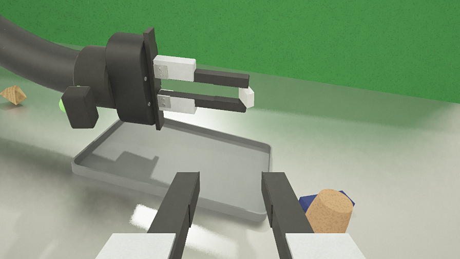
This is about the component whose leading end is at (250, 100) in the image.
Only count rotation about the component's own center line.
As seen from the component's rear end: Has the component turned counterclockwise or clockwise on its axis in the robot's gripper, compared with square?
Clockwise
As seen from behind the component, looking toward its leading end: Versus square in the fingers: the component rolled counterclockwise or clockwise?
Clockwise
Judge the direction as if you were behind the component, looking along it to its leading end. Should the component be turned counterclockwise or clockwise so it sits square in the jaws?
Counterclockwise
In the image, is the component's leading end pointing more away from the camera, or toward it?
Toward
